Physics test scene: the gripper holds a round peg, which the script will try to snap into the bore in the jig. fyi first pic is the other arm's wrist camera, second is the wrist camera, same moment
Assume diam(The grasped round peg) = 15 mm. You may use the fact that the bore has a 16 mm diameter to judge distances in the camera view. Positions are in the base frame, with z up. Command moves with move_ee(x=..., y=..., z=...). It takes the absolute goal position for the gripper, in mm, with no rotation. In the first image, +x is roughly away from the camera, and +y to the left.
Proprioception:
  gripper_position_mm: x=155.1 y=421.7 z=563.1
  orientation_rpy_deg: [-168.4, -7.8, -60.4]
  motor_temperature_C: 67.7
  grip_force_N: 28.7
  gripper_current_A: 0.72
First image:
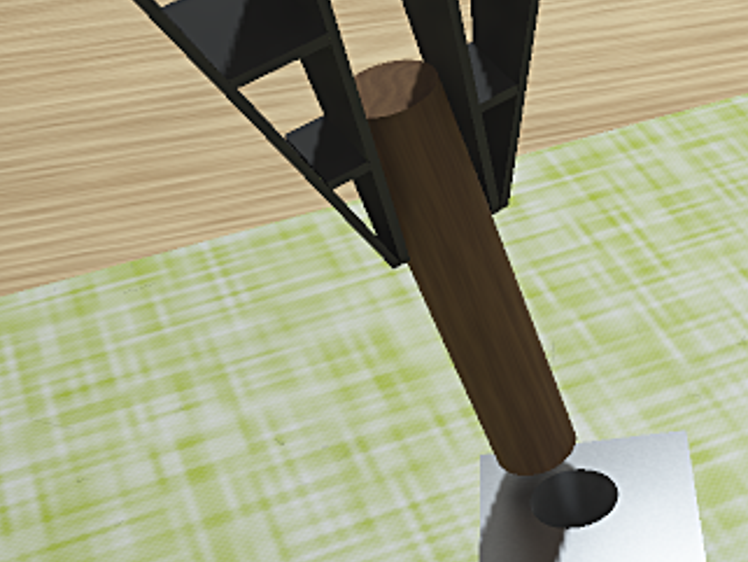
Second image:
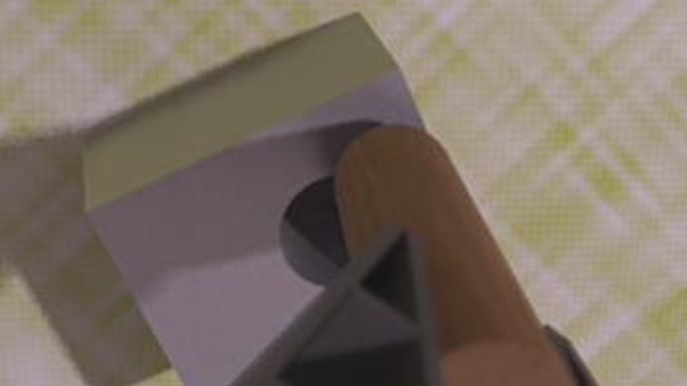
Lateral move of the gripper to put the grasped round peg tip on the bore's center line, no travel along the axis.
move_ee(x=146.4, y=416.0, z=563.1)

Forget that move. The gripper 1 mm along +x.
move_ee(x=156.1, y=421.7, z=563.1)
